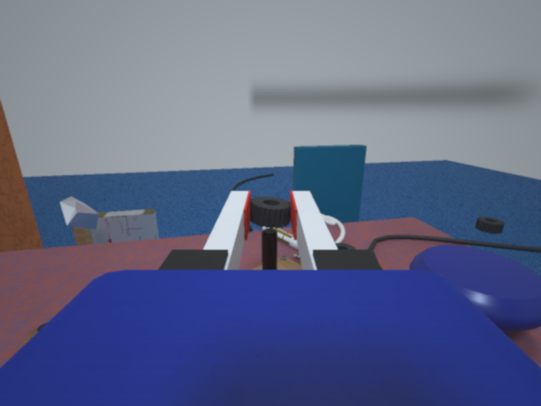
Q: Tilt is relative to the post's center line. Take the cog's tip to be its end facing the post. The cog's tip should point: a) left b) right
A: b
